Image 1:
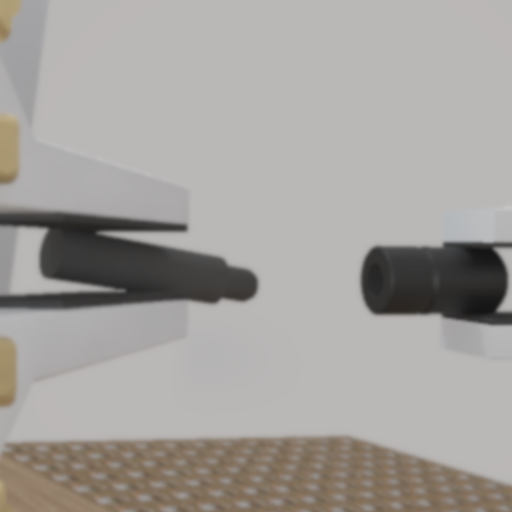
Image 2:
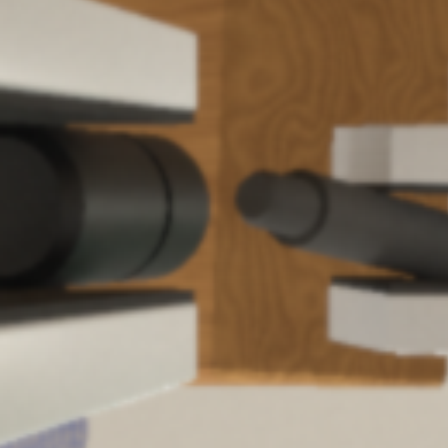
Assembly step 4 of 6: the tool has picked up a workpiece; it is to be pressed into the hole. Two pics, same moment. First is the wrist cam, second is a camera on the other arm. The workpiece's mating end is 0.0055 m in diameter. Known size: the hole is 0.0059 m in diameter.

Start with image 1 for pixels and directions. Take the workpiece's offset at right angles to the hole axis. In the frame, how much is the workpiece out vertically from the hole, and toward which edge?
1.0 mm, toward the bottom edge
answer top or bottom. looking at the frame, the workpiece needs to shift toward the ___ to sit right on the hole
top
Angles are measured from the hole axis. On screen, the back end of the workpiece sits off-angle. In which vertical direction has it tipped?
Up
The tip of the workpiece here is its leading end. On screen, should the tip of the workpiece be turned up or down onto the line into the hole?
up
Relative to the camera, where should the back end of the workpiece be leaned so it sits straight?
Away from the camera
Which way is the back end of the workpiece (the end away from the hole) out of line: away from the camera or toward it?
Toward it
